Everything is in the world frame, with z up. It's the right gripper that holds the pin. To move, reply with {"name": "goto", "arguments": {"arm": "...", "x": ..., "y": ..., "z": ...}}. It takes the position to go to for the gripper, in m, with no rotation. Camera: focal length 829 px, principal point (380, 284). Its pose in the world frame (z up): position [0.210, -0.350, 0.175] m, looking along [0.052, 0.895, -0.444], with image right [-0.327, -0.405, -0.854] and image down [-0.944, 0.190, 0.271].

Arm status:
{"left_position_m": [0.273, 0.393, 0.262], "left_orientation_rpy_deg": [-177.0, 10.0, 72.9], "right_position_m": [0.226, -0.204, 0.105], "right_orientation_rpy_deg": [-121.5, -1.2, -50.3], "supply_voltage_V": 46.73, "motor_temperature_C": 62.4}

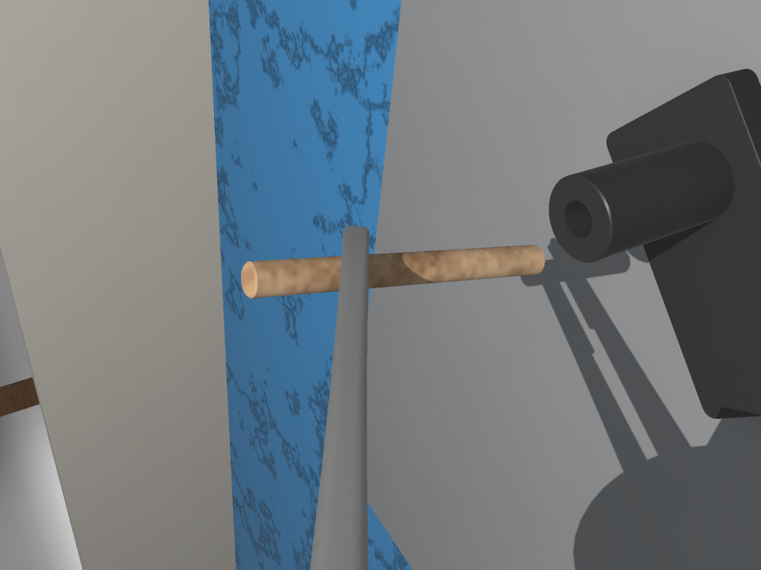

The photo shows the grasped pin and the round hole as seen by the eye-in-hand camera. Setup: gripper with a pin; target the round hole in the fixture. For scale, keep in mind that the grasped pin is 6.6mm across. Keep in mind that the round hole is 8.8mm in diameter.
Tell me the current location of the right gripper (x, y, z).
[0.226, -0.204, 0.105]
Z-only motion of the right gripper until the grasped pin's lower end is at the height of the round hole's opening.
{"name": "goto", "arguments": {"arm": "right", "x": 0.226, "y": -0.204, "z": 0.093}}
